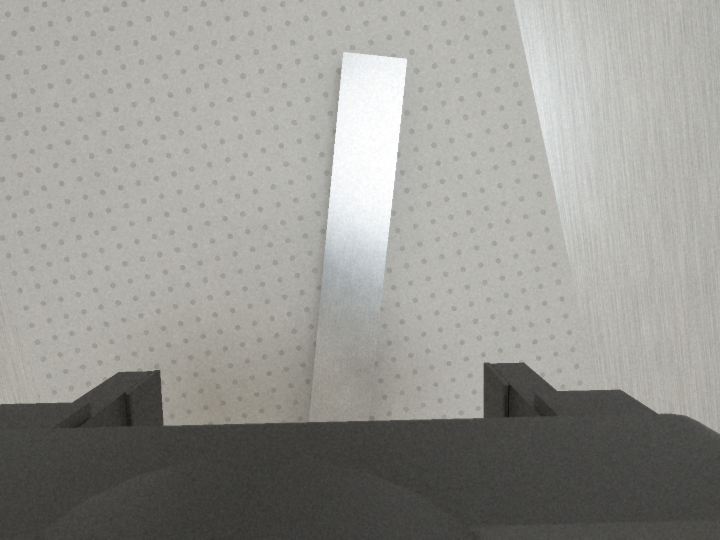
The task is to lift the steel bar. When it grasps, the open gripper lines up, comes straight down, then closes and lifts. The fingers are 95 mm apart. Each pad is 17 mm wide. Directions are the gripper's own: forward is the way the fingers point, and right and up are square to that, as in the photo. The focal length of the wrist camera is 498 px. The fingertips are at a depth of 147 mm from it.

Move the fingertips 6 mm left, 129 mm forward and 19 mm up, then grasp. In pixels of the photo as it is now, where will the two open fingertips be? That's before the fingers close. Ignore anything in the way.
[238, 279] and [411, 275]

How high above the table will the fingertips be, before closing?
29 mm

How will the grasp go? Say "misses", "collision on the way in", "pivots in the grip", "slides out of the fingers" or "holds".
misses

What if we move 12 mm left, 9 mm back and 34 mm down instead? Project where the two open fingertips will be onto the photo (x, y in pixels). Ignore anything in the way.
[115, 526] and [448, 517]

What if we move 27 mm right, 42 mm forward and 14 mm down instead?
[278, 392] and [525, 387]

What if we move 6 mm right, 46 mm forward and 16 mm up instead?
[220, 315] and [467, 309]

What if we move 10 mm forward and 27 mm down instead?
[179, 467] and [474, 459]
